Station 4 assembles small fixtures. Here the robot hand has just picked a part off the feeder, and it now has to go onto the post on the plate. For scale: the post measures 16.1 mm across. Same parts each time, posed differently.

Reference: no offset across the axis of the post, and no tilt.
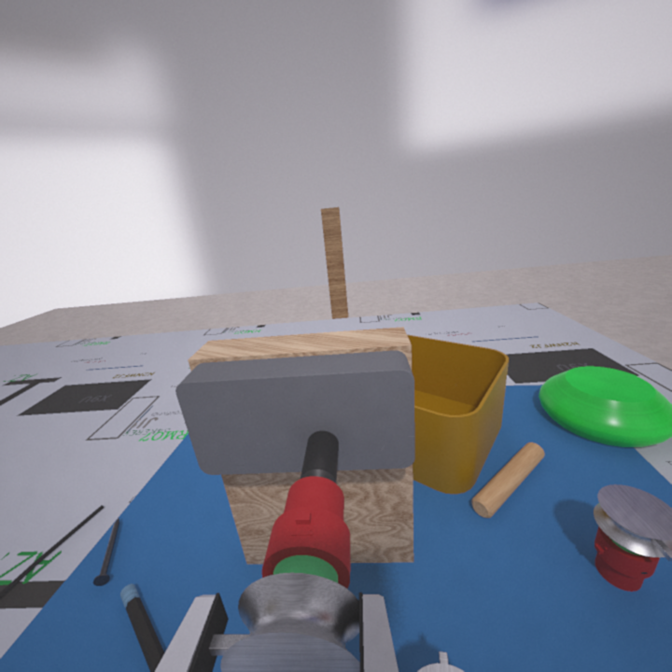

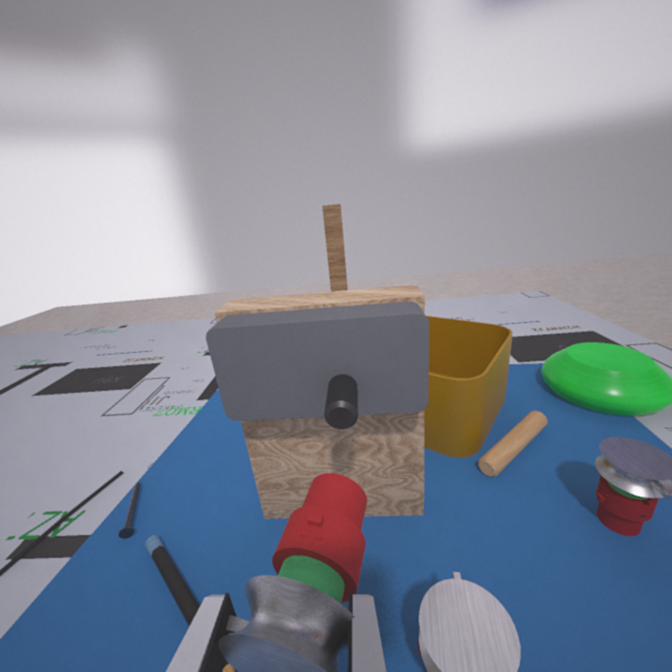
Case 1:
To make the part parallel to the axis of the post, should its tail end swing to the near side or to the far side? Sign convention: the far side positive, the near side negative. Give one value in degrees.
-6.6
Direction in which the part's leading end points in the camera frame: [0.27, -0.45, 0.85]
